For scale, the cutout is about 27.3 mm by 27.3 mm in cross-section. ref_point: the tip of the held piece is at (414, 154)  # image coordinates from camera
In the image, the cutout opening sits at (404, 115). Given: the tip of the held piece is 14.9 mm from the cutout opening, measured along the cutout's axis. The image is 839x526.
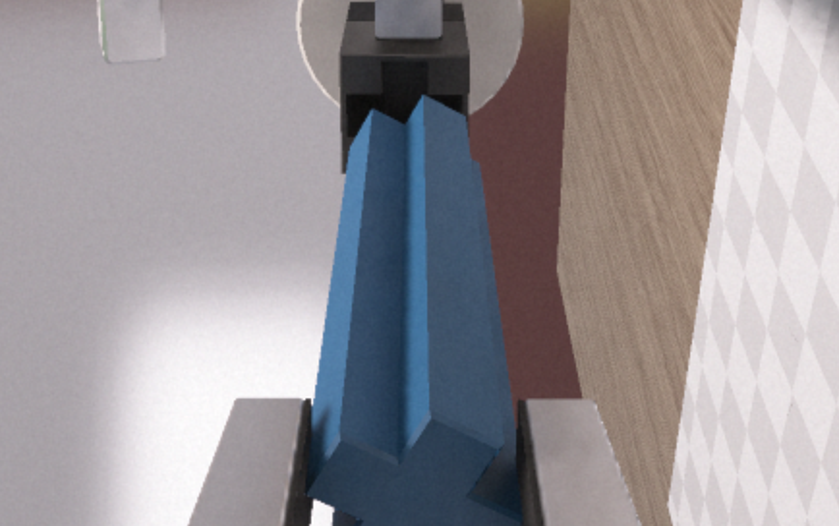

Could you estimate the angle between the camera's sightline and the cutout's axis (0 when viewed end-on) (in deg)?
21.7°
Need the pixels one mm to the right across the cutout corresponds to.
4.3
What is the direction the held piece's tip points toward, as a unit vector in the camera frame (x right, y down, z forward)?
[0.01, -0.31, 0.95]
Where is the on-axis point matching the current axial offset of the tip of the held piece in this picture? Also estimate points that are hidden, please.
(403, 140)
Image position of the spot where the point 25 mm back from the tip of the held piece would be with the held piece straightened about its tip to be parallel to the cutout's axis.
(414, 204)
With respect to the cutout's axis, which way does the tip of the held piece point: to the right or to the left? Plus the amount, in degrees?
0.0°
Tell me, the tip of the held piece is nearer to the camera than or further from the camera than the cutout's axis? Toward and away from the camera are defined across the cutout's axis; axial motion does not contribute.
Further
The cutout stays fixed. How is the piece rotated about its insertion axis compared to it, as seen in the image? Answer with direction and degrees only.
clockwise 28.7 degrees
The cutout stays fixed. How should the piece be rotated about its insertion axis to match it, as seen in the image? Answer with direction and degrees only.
counterclockwise 28.7 degrees
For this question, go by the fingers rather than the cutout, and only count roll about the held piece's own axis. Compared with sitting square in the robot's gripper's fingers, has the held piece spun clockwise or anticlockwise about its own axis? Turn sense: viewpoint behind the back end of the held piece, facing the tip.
Clockwise
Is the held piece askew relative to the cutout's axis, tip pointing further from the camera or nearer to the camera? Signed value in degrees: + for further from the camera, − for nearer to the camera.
0.0
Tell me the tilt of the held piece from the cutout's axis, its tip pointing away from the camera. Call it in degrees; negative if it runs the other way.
0.0
